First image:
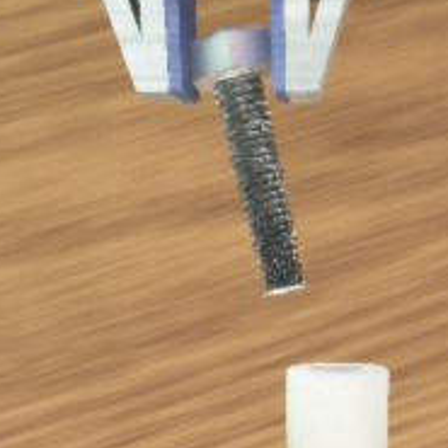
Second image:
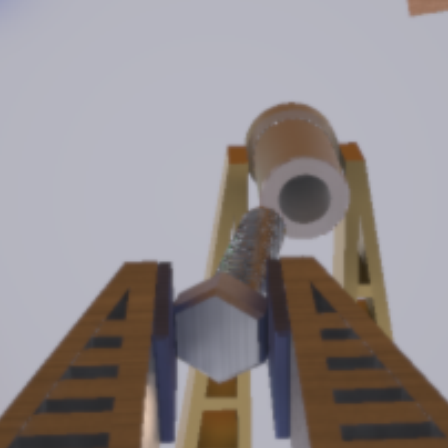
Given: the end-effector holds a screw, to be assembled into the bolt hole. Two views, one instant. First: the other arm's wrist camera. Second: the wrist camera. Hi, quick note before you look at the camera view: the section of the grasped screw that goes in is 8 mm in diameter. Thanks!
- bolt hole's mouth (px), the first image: (337, 368)
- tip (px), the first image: (286, 291)
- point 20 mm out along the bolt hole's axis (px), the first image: (337, 239)
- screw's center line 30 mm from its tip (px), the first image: (240, 93)
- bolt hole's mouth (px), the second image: (304, 199)
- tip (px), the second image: (263, 227)
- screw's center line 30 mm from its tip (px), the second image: (228, 311)
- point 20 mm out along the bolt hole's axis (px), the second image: (317, 244)
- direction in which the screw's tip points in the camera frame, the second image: [0.21, -0.36, 0.91]
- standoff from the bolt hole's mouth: 12.0 mm
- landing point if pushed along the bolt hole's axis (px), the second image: (259, 201)
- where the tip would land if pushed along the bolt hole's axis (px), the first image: (286, 368)
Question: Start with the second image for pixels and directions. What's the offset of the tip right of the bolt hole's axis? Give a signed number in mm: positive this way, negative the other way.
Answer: -8.0
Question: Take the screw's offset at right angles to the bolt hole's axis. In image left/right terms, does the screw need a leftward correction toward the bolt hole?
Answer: No
